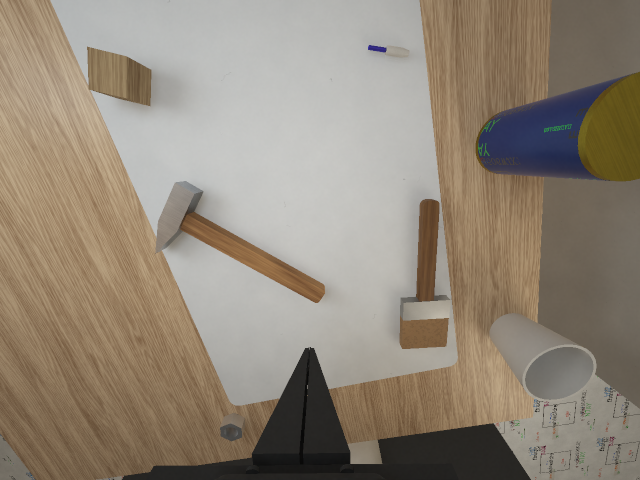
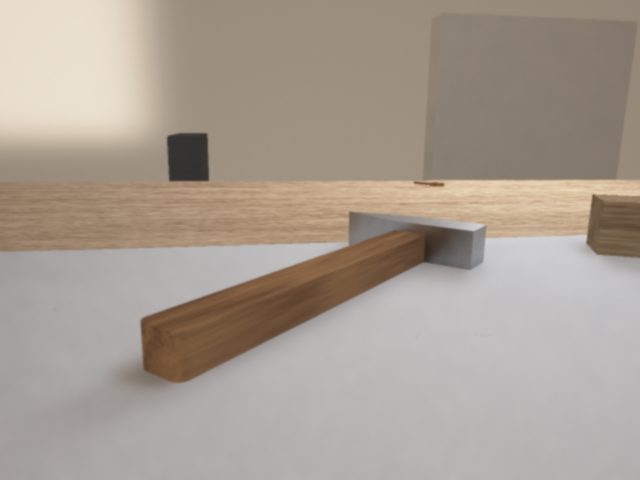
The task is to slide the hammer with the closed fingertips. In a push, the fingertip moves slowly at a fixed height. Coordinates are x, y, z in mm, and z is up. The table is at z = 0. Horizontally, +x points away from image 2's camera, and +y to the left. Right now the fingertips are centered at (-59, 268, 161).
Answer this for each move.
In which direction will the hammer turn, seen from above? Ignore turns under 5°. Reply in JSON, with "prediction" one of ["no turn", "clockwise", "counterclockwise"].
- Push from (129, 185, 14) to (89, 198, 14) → {"prediction": "no turn"}
